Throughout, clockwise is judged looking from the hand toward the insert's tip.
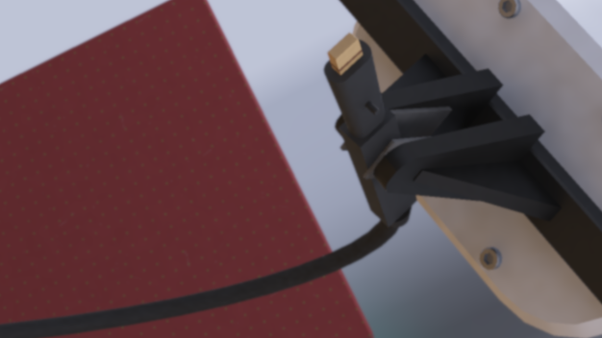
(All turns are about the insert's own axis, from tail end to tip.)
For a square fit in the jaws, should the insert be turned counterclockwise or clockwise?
counterclockwise
